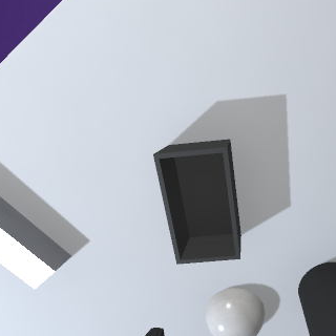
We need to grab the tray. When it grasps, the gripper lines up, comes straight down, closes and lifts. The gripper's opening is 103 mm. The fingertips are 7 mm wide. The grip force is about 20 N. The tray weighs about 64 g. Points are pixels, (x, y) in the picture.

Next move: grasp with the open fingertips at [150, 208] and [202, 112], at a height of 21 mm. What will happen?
It slips out as the fingers close.
